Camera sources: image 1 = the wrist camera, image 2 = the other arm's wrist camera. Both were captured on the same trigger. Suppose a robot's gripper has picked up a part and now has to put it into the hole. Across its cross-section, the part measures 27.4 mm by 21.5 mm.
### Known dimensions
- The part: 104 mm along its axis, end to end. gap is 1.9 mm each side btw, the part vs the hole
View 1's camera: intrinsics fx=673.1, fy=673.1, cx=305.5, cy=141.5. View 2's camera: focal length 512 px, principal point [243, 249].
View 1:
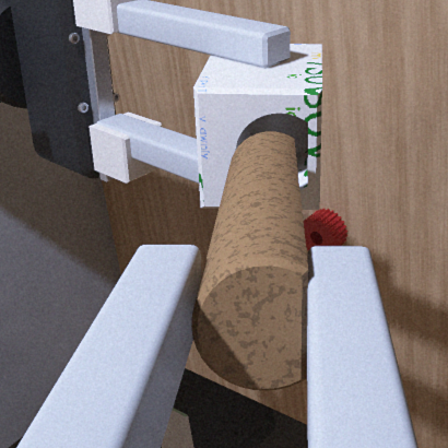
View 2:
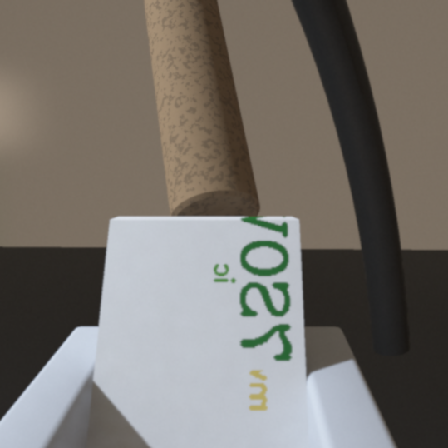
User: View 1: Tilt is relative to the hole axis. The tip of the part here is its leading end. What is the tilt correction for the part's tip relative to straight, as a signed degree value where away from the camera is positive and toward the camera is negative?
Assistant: -10.0°

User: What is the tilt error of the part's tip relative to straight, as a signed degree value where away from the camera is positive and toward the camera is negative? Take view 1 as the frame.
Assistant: +10.0°

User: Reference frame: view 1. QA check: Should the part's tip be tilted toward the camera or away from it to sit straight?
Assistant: The tip should be tilted 10.0° toward the camera.

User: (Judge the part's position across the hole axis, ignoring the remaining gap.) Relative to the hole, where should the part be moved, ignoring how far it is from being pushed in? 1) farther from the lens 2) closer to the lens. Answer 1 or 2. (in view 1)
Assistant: 2

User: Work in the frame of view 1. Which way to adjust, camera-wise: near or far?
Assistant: Near.

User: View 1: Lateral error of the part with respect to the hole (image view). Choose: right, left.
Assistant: Left

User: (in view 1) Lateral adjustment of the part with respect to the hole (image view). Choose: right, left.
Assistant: Right

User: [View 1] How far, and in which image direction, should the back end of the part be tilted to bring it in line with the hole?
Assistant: 2.1° to the left

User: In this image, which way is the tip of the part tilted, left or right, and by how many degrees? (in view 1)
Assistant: Left, 2.1 degrees
